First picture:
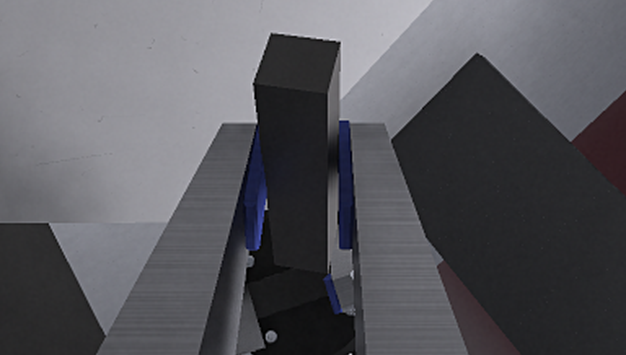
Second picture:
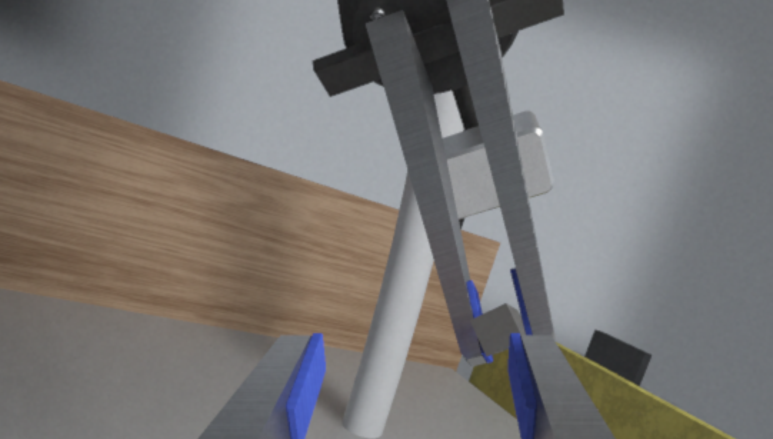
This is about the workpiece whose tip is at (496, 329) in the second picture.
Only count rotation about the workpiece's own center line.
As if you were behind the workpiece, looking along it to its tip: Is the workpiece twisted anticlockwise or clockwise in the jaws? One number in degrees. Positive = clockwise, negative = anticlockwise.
10
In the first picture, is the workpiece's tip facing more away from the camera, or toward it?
away
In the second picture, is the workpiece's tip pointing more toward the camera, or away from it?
toward
